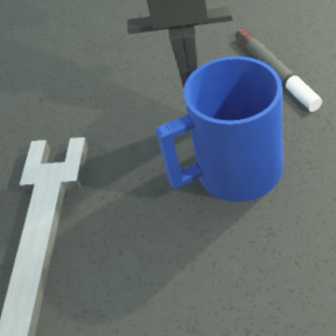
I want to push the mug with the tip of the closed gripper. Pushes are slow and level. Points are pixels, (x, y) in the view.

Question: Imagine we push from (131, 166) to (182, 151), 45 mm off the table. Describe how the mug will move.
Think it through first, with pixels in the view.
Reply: In the view, it goes mostly right.
The center of mass is at (231, 138).
The push's line passes through the center of mass.
Pushing right, through the center of mass, slides it with almost no turn.
Answer: It slides along with almost no turn.
